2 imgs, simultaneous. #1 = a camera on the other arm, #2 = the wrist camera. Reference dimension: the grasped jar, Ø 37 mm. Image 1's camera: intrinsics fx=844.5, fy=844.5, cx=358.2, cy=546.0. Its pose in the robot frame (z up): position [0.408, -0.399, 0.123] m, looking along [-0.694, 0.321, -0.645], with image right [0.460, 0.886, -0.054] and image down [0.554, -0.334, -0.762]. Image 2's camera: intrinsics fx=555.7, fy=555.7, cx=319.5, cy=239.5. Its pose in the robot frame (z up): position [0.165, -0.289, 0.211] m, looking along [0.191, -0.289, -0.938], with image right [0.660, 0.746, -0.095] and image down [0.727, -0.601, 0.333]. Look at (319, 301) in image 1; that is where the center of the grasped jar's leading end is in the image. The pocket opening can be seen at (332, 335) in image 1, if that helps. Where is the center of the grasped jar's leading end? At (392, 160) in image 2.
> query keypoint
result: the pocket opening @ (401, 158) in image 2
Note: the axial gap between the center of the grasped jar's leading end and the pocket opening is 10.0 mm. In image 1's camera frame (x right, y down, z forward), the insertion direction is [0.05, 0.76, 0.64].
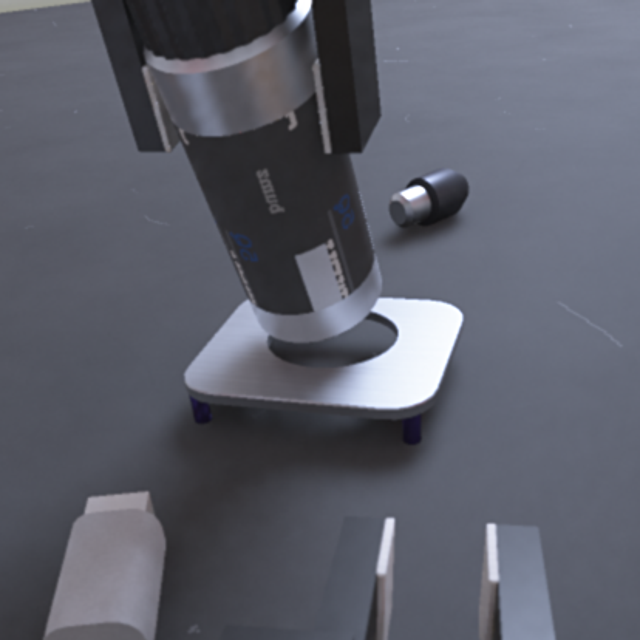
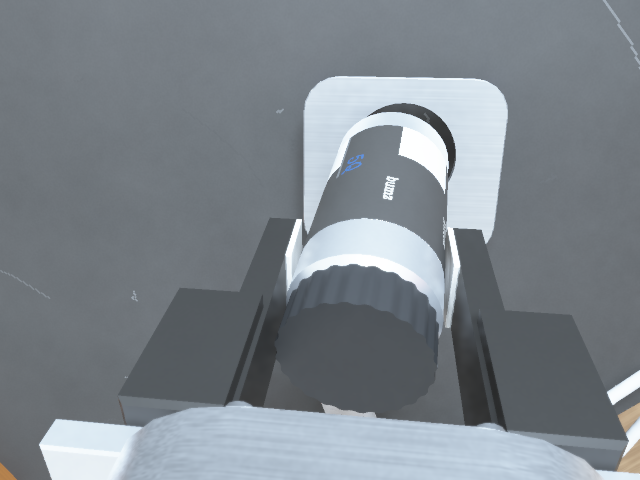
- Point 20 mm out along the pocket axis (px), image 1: (327, 268)
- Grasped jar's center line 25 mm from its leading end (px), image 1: (294, 226)
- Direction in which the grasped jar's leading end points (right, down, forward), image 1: [0.23, 0.54, 0.81]
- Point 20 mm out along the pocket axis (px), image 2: (403, 170)
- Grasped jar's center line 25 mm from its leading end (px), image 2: (384, 200)
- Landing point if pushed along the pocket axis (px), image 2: (391, 154)
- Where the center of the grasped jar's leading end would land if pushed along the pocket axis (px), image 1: (322, 333)

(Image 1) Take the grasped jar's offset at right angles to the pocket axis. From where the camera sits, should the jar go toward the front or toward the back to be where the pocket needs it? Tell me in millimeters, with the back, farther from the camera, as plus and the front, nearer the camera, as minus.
-2.1 mm

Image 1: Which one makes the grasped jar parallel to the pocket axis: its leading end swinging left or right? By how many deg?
Left, 11.2°

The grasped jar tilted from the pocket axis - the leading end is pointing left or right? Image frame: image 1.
Right

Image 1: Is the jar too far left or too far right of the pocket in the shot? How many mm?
Left, 2.9 mm

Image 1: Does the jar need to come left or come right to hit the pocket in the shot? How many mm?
Right, 2.9 mm

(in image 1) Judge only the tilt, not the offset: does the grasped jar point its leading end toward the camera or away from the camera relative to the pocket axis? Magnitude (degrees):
Away, 15.0°

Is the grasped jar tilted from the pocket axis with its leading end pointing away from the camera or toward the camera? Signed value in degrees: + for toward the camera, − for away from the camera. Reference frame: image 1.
-15.0

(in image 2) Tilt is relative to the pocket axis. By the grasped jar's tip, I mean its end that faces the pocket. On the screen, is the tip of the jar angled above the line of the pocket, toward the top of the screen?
Yes

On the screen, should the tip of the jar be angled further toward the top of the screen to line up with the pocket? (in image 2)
No
